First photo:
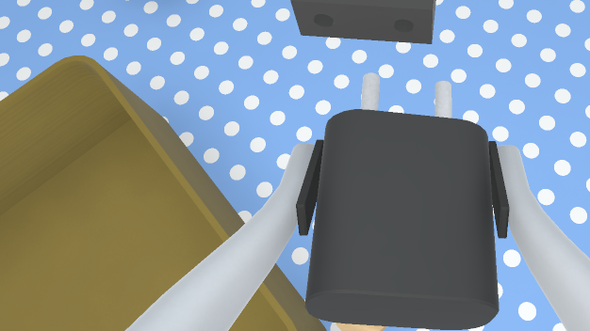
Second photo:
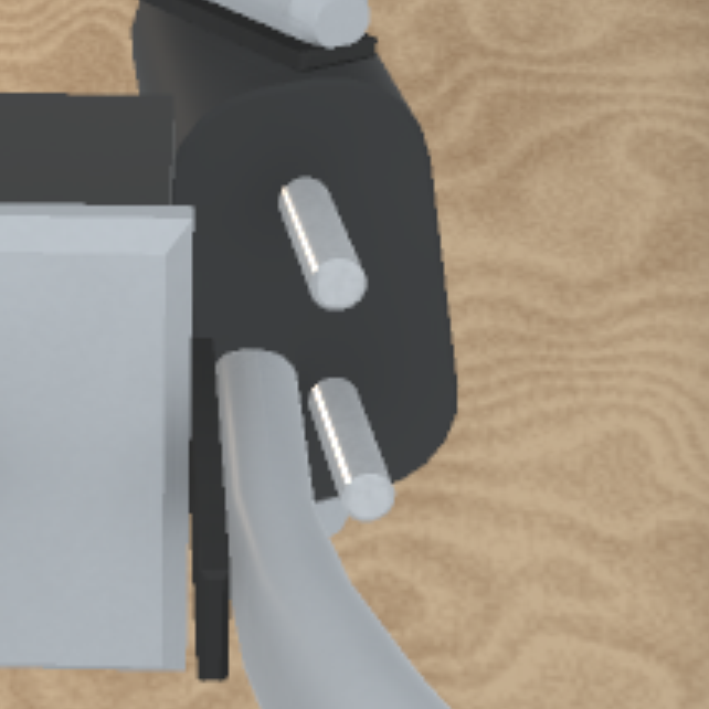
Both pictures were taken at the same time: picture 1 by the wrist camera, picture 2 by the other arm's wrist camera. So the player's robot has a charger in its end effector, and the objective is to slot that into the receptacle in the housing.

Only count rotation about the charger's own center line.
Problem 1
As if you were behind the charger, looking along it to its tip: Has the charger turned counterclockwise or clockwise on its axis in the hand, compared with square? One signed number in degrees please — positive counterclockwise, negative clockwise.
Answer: -9
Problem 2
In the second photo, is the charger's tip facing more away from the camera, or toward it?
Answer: toward
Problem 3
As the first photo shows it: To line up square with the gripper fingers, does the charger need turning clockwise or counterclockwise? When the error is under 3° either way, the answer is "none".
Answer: counterclockwise
